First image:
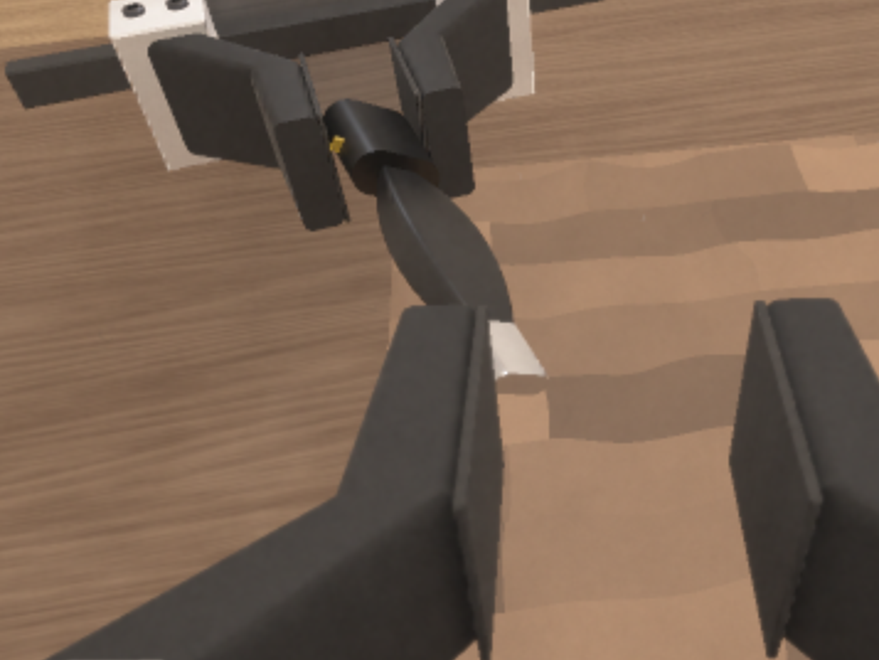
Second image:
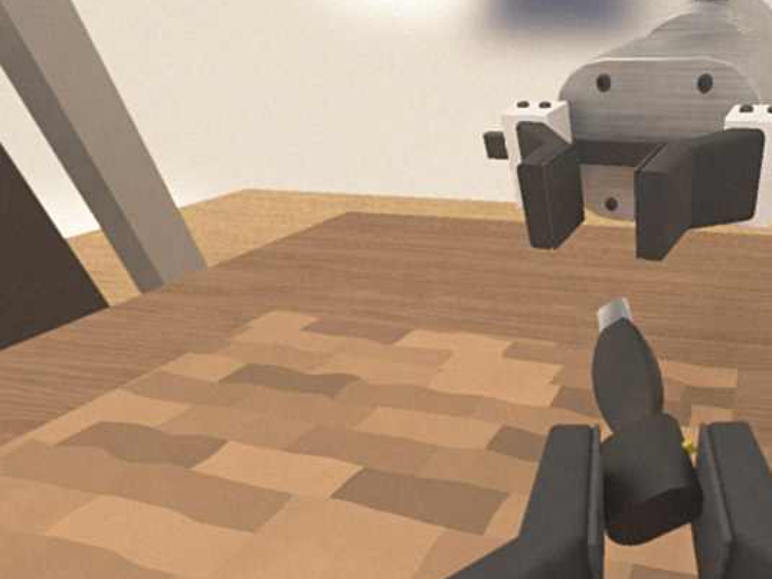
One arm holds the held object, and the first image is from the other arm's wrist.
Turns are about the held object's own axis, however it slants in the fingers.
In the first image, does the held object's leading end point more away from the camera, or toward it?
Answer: Toward
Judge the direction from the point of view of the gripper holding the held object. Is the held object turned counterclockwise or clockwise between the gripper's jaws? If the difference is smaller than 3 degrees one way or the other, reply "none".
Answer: Counterclockwise
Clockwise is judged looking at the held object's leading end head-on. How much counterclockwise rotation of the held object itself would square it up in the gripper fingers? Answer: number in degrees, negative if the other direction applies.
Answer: 31
